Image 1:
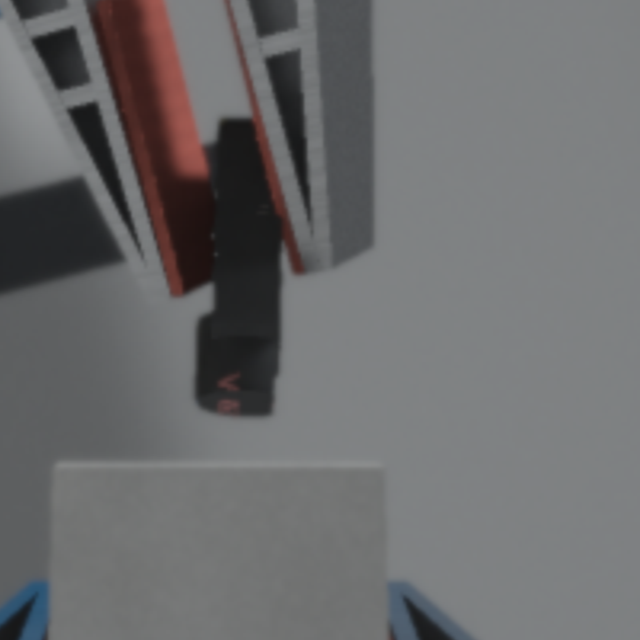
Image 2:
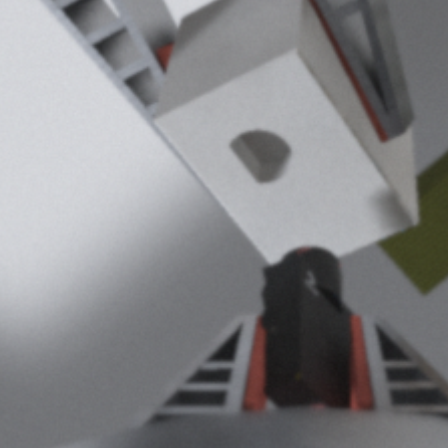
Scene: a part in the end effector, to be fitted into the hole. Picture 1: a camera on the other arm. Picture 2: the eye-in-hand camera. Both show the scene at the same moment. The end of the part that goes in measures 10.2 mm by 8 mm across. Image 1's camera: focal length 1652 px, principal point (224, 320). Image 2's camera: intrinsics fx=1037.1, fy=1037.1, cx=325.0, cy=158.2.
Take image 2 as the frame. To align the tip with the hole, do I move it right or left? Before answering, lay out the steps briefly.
Tip at (309, 266), hole at (259, 157)
Gap along the axis ≈ 9.8 mm
Pushed straight in, it lands at (311, 226)
Its miss has a component of 57.6 px right
Scale that way ≈ 6.13 px/mm
Offset = 57.6 / 6.13 = 9.4 mm
So: Left

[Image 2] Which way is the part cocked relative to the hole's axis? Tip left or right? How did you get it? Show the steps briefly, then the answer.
Tip at (309, 266)
20 mm back along its center line: (309, 370)
If it were straight, that would be at (305, 360)
The difference has a component of 5.9 px right
At about 6.9 px/mm, that's 5.9 / 6.9 = 0.9 mm
Its back end leans asin(0.9 / 20) = 3° that way, so its tip points left
So: Left

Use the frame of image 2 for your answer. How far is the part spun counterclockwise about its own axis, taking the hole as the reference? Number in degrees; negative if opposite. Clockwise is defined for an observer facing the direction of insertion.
-1

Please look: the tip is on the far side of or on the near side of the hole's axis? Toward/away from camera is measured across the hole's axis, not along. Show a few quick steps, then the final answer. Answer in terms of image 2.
Image 2: tip at (309, 266), hole at (259, 157)
Image 1: tip at (245, 404), hole at (245, 482)
Let g be the gap along the axis, d the offset away from image 2's camera, and s the offset to the right in image 2
s ≈ 9.4 mm
In image 2 it looks 16.3 mm out along the axis: 0.6 g + 0.8 d - 0.04 s = 16.3
In image 1 it looks 7.7 mm out along the axis: 0.99 g - 0.1 d - 0.07 s = 7.7
Solving: g = 9.8 mm, d = 13.5 mm
So: Far side

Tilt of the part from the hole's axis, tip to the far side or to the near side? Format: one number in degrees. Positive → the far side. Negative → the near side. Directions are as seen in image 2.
-6

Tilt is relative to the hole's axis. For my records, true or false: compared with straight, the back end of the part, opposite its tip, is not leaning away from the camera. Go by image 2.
False
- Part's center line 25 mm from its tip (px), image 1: (250, 172)
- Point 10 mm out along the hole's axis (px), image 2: (254, 196)
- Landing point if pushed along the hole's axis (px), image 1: (245, 503)

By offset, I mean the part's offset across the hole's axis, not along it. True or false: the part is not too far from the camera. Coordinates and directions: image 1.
False

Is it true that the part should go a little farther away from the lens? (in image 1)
No
